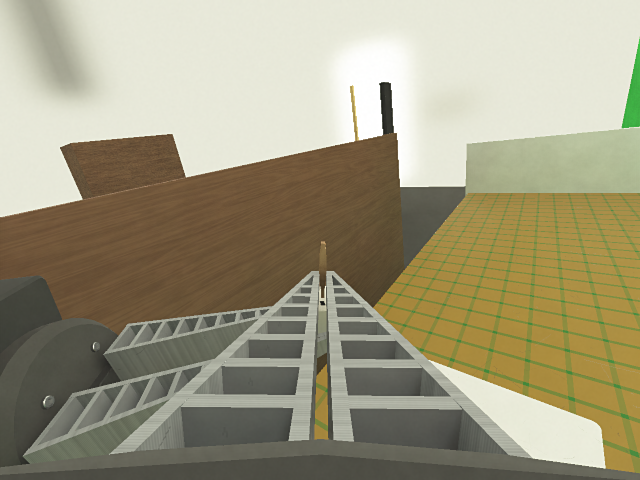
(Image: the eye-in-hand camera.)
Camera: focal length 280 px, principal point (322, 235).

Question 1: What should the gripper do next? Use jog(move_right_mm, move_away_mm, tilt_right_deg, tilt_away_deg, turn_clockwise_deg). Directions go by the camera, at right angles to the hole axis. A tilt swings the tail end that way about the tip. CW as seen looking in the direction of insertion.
jog(0.1, 0.1, 1, -7, -10)
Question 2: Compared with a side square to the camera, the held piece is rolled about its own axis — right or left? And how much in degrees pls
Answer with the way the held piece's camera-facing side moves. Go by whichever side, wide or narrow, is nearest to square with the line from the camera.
Can't tell exactly from this view: probably between 22 deg left and 38 deg right. A closer look or another angle would help.
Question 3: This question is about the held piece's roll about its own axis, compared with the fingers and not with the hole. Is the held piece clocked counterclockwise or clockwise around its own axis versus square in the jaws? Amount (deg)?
Unclear from this view: probably between 26 deg clockwise and 34 deg counterclockwise. I'd look again from closer, or from another side.
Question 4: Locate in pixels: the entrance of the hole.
(322, 303)
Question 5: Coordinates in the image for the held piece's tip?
(322, 296)
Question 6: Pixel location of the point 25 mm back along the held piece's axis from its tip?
(323, 246)
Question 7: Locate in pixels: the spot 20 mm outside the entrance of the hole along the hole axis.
(323, 265)
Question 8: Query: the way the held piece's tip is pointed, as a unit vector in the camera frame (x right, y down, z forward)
[-0.01, 0.98, 0.19]
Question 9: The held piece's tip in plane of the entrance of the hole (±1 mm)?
No
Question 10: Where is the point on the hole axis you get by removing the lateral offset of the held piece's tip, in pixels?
(322, 296)
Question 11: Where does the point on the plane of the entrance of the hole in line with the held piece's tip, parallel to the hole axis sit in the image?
(322, 303)
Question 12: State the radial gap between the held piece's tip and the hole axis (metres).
0.000 m
